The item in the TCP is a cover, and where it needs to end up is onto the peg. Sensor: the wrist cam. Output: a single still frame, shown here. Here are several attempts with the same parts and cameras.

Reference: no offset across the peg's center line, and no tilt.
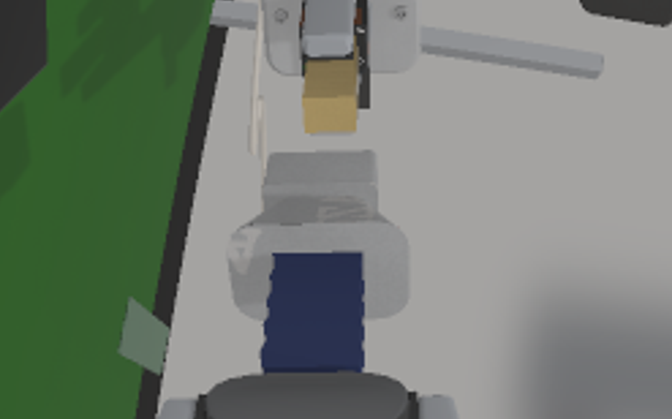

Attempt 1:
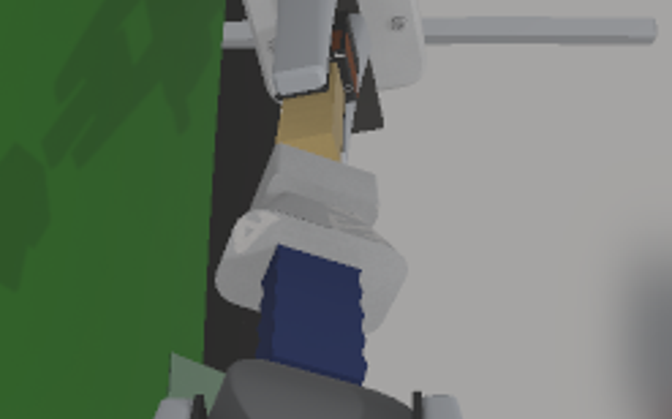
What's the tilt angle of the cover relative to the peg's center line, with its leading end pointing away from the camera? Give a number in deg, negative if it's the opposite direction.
+1

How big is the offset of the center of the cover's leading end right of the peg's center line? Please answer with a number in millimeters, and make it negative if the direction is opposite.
+1.5

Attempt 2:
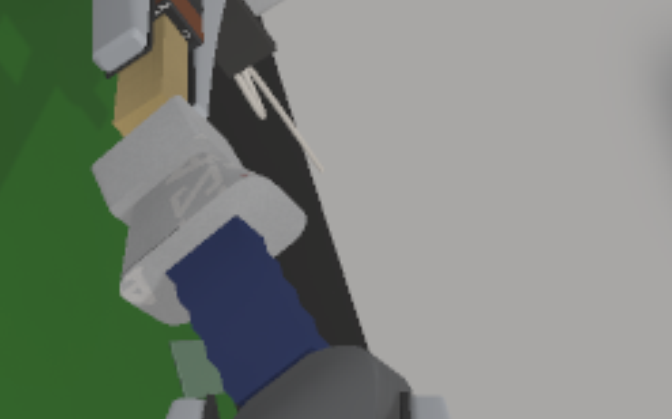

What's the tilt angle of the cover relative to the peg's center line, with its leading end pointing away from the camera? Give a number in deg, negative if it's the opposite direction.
-6

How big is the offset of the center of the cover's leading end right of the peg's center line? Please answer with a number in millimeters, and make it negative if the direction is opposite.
+2.0

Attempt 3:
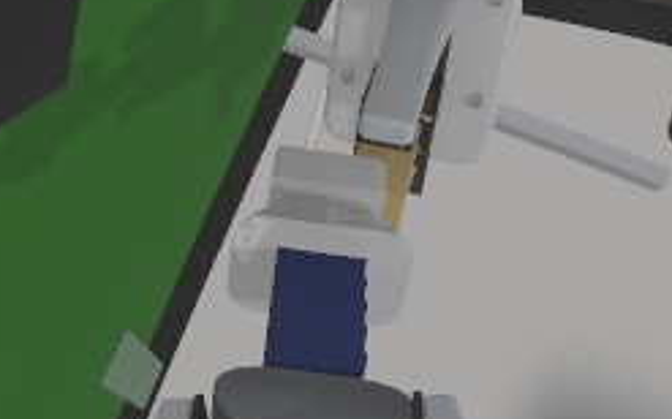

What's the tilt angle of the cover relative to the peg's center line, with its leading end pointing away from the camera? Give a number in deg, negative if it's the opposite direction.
-1

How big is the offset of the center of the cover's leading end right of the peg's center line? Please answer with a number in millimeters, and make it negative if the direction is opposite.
-10.1

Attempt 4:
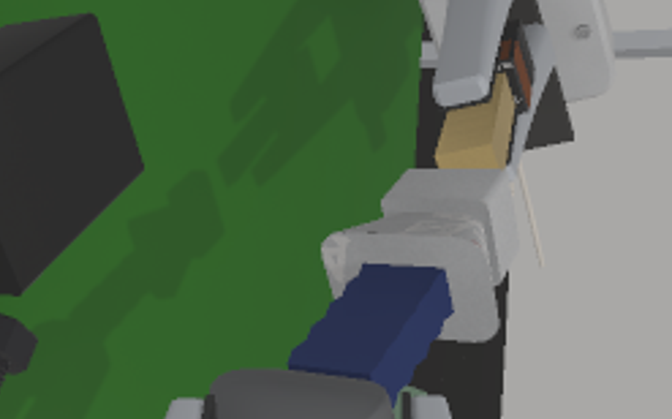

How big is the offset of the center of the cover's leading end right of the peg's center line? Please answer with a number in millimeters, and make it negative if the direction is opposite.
+0.8
